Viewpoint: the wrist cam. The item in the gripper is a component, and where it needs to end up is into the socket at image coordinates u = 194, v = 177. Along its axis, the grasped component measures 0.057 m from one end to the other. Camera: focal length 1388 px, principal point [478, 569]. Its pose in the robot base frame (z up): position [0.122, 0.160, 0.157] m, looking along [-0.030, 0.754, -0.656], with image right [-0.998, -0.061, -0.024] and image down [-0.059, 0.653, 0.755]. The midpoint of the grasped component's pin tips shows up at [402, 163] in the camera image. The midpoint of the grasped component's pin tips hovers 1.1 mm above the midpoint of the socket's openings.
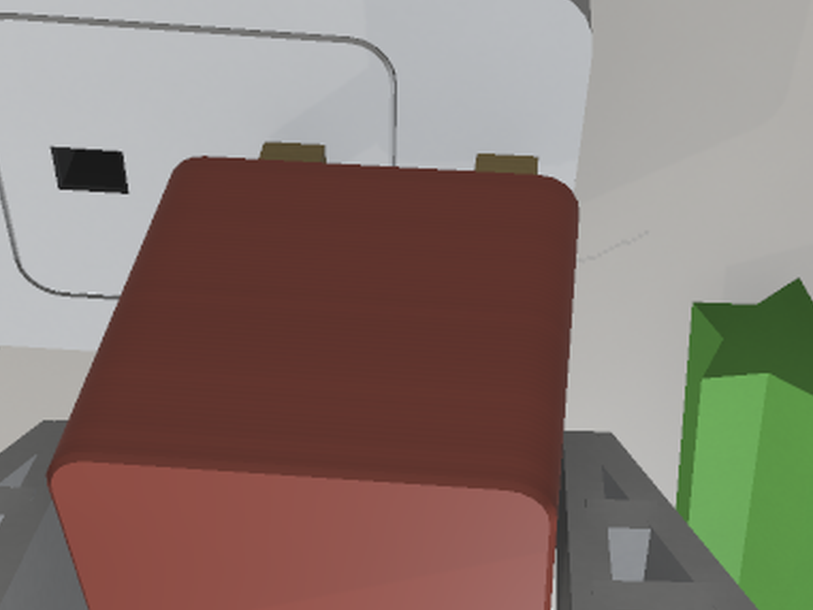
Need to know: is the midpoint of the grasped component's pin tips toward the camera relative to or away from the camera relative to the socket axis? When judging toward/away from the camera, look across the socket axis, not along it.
Toward
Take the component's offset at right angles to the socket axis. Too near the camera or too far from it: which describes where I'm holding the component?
Too near the camera.
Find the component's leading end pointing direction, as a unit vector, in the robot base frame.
[-0.07, 0.00, -1.00]
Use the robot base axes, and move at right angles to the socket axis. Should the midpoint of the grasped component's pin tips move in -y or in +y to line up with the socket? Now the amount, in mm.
+y, 4.1 mm
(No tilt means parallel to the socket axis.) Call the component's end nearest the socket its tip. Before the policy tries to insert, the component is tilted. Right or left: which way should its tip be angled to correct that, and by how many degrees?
Left, 3.7 degrees
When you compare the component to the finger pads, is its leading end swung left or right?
Right
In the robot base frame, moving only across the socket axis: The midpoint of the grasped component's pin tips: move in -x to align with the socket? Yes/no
No
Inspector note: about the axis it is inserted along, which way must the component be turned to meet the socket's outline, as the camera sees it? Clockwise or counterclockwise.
clockwise
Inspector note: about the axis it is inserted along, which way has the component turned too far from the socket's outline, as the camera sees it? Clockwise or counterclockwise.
counterclockwise
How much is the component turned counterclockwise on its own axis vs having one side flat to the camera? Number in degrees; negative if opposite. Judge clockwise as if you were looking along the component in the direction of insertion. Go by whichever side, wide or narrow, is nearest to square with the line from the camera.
+13.2
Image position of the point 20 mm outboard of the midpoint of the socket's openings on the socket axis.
[161, 295]
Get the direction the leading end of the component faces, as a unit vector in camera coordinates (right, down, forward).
[0.09, -0.75, 0.66]
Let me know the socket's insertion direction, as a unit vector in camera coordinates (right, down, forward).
[0.02, -0.75, 0.66]
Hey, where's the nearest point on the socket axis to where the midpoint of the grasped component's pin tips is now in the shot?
[192, 183]
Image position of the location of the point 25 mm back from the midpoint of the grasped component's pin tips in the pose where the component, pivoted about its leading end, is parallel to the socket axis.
[385, 316]
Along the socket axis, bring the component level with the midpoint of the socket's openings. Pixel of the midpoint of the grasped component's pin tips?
[402, 157]
